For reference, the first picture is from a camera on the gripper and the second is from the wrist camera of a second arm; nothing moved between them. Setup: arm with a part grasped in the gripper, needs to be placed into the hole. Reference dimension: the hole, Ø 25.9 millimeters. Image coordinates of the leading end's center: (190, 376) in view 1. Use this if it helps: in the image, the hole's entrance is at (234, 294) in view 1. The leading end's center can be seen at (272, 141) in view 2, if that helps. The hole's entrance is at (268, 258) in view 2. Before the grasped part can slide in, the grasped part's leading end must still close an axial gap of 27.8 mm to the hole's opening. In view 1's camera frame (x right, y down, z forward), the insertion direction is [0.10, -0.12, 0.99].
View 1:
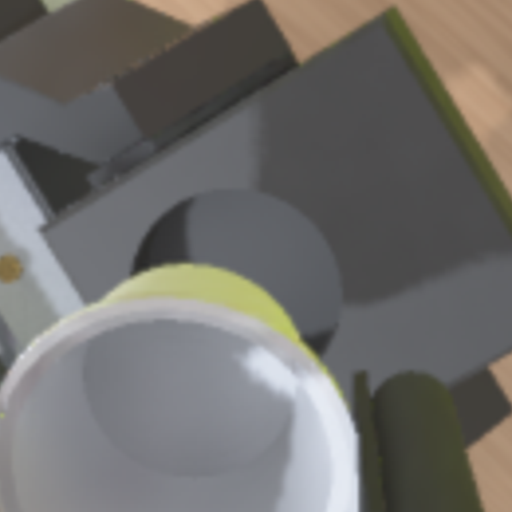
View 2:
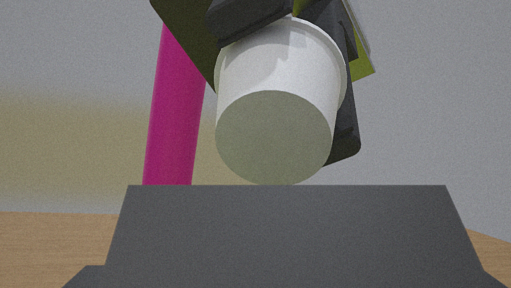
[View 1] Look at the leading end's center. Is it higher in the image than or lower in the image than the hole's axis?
Lower

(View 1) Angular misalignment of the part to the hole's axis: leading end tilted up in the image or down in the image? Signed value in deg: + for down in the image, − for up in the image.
-3

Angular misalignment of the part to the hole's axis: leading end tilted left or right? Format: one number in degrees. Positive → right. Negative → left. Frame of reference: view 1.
-7

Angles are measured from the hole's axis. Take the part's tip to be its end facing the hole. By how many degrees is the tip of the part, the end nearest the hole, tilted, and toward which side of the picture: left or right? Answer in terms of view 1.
7° to the left

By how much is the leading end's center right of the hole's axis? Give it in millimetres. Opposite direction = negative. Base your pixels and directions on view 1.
-0.3
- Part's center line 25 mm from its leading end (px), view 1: (171, 471)
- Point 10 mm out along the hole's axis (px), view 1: (221, 315)
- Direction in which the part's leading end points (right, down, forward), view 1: [-0.01, -0.17, 0.99]
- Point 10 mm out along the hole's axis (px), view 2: (267, 211)
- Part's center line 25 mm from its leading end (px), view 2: (279, 84)
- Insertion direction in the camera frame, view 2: [0.00, 0.64, -0.77]
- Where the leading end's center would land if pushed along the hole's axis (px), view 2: (278, 253)
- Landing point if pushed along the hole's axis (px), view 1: (232, 310)
